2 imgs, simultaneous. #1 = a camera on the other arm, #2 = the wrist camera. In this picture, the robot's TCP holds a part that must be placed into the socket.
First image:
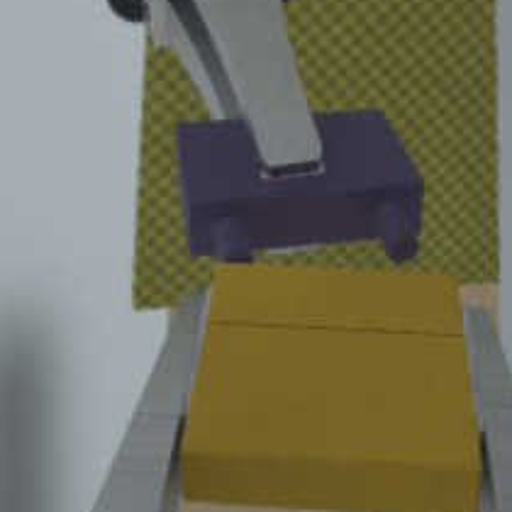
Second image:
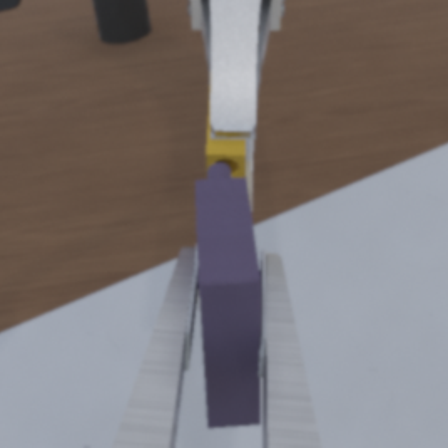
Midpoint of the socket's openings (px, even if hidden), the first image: (335, 291)
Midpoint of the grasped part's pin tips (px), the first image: (322, 259)
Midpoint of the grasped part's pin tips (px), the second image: (220, 215)
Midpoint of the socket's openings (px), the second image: (226, 201)
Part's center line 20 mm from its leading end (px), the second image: (225, 280)
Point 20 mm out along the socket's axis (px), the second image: (224, 276)
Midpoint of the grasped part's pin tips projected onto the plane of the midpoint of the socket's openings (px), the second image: (221, 195)
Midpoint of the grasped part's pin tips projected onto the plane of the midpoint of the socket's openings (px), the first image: (321, 284)
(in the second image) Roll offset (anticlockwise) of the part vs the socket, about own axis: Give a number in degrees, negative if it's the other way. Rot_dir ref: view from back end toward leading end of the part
1
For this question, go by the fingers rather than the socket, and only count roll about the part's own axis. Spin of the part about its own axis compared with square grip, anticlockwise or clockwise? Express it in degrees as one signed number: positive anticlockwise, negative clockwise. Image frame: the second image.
4
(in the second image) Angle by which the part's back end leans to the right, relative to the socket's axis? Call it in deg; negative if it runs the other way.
5
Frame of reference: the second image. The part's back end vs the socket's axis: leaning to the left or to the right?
Right
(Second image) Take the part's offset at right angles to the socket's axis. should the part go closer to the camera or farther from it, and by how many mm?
farther from the camera, 2.1 mm
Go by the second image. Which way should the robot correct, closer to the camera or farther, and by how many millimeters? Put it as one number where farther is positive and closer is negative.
+2.1 mm
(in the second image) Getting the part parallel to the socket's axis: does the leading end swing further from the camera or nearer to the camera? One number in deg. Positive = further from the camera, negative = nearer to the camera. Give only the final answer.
-15
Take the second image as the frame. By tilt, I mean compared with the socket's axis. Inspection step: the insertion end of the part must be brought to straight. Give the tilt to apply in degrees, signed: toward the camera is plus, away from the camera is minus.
15°
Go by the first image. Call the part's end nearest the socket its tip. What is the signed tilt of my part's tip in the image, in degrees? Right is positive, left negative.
14°
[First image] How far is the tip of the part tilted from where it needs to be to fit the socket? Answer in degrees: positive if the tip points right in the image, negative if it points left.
+14°
